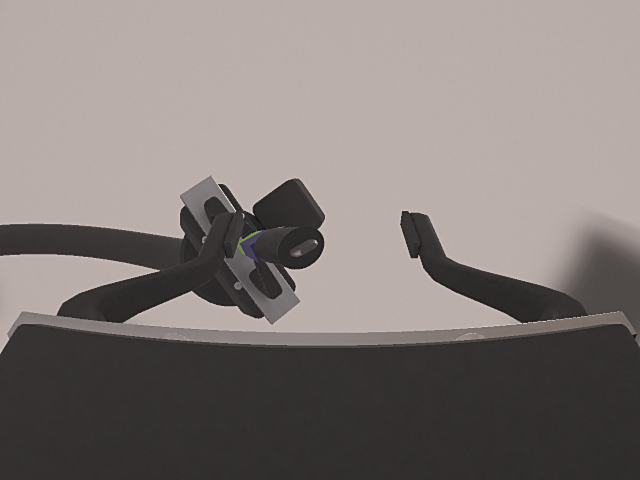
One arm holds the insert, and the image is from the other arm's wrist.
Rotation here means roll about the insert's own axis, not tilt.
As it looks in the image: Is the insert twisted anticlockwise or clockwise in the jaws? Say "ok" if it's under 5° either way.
clockwise

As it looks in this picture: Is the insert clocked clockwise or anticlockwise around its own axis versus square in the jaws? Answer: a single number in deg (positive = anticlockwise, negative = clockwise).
-7
